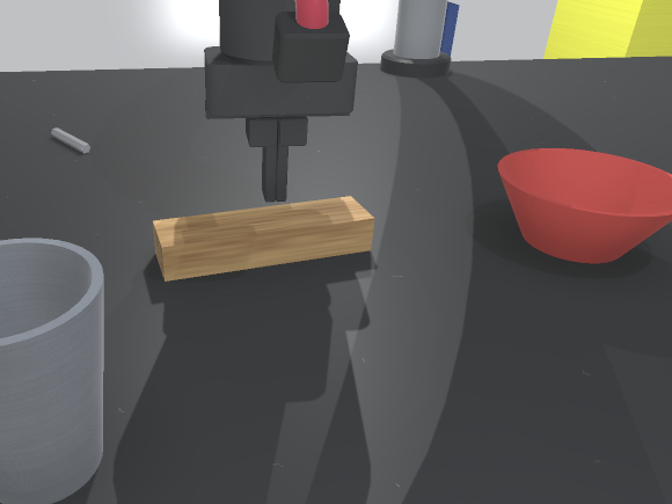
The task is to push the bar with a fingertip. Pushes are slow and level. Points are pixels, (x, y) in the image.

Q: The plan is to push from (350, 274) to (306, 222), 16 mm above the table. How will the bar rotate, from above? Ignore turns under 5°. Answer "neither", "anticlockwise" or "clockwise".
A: anticlockwise
